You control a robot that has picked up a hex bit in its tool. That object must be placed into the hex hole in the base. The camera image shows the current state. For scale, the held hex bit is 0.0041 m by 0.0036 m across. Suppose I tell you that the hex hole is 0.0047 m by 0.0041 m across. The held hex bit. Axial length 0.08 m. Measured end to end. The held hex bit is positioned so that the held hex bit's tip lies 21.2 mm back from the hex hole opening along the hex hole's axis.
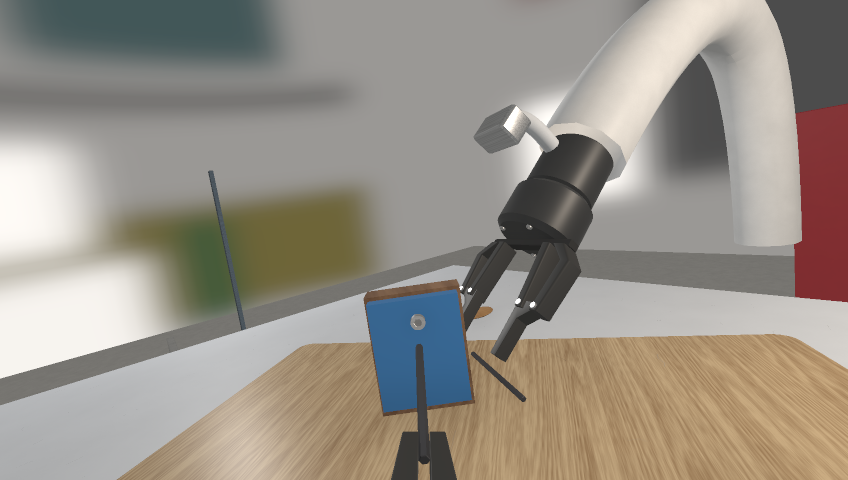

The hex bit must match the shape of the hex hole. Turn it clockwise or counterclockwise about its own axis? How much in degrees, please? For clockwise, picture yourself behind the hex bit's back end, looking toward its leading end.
Hard to tell from this view: somewhere between 31.0° clockwise and 5.0° counterclockwise. A closer look or another angle would help.
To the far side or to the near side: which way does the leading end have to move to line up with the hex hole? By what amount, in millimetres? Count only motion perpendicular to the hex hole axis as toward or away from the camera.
near side, 6 mm
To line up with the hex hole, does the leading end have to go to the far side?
no
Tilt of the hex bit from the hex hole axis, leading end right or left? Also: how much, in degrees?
left, 1.1°
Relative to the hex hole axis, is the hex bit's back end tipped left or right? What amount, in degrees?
right, 1.1°
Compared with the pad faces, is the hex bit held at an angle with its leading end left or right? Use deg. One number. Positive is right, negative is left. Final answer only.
-2.1
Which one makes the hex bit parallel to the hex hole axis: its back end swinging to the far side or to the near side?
near side
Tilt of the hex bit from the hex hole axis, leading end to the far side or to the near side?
near side
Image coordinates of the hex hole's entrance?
(417, 323)
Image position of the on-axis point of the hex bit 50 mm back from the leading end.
(421, 404)
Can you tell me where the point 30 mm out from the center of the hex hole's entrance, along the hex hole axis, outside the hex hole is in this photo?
(418, 342)
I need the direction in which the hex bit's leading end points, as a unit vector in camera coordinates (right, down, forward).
[-0.04, -0.20, 0.98]
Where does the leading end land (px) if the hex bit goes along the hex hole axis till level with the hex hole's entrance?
(418, 332)
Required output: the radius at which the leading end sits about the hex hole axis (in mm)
6 mm
